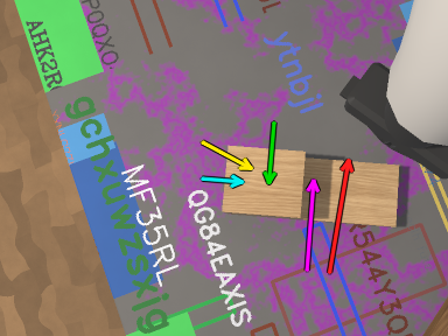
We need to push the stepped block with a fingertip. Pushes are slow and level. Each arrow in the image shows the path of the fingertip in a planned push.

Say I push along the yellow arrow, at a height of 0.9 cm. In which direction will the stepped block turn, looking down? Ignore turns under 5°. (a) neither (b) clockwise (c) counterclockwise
a
